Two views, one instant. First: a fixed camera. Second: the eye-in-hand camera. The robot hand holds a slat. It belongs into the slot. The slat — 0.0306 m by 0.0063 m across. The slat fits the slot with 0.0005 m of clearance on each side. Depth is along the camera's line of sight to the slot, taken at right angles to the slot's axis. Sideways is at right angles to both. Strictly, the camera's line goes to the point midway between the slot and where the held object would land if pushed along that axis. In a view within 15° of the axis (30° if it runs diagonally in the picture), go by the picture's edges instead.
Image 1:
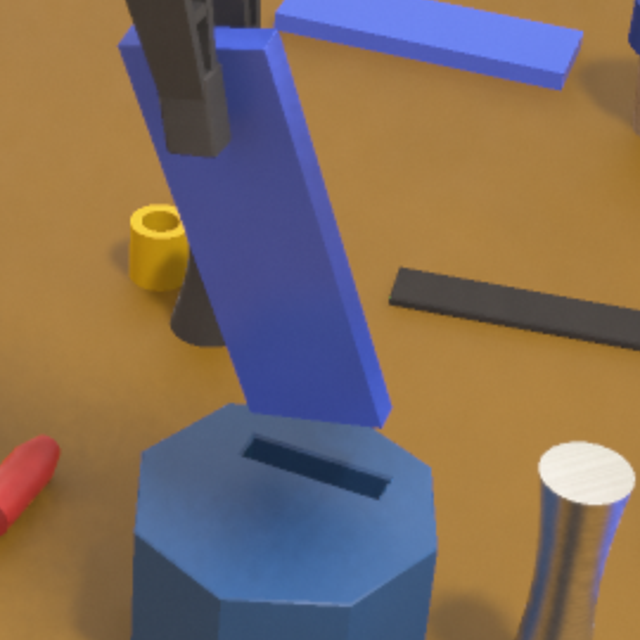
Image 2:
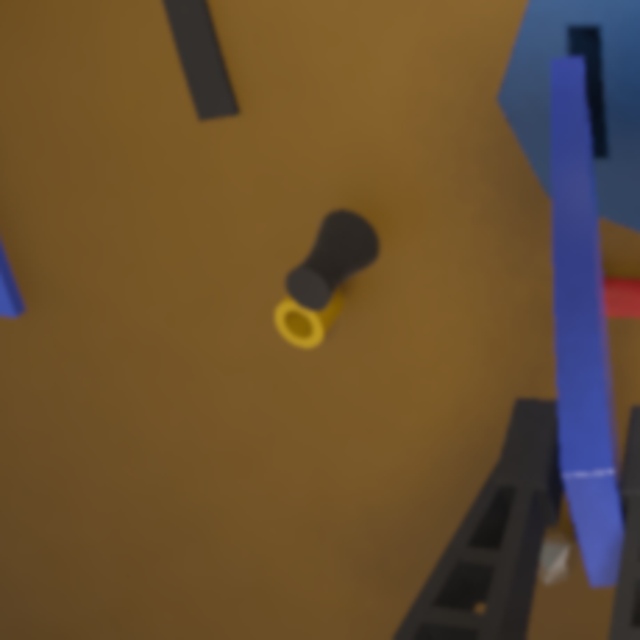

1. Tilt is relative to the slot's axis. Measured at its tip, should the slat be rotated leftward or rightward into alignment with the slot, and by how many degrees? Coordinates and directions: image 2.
Rightward, 17°

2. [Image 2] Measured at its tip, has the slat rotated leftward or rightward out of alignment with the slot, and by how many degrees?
Leftward, 17°

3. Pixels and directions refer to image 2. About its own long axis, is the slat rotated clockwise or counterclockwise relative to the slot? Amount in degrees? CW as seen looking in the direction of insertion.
Clockwise, 1°

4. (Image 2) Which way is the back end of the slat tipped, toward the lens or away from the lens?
Away from the lens

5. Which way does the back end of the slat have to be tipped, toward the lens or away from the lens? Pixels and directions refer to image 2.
Toward the lens
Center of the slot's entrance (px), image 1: [315, 466]
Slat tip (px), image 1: [320, 410]
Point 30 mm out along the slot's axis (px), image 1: [325, 355]
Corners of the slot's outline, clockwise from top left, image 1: [254, 435], [389, 478], [378, 498], [241, 454]
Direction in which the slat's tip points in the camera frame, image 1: [0.26, 0.74, 0.62]
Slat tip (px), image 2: [573, 119]
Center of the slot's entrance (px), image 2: [587, 95]
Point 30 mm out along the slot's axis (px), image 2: [558, 147]
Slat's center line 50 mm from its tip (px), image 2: [581, 291]
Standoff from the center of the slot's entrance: 15.3 mm
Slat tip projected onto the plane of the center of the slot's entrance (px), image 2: [587, 94]
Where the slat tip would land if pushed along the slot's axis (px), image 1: [315, 466]

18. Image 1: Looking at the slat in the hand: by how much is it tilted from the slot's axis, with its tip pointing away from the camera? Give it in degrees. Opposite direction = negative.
6

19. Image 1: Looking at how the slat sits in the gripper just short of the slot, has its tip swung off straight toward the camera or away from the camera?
Its tip has swung 6° away from the camera.
